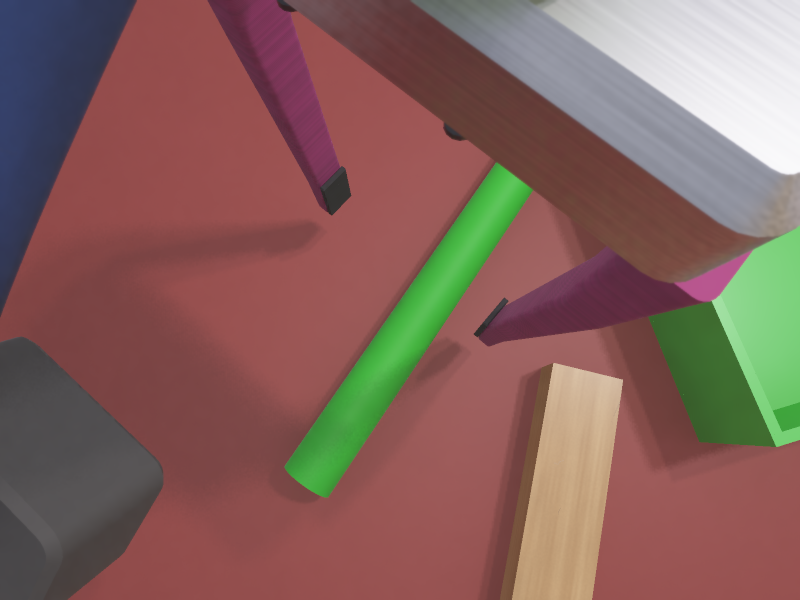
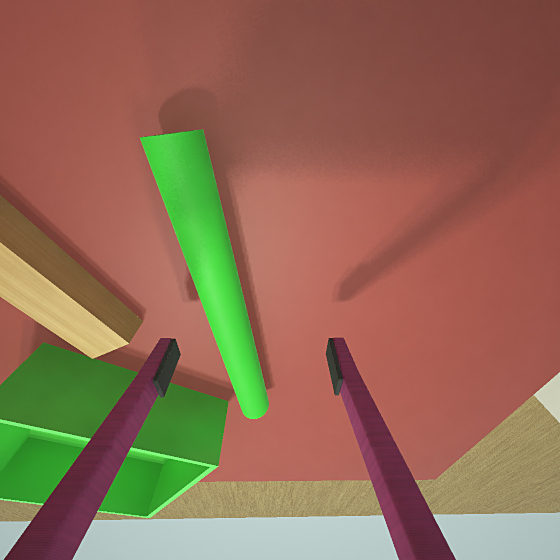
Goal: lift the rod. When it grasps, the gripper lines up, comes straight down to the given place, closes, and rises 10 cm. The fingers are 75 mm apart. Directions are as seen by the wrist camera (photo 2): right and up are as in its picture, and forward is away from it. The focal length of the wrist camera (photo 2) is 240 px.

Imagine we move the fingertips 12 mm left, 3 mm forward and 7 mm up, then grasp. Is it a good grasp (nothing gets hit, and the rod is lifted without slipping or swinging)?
No.
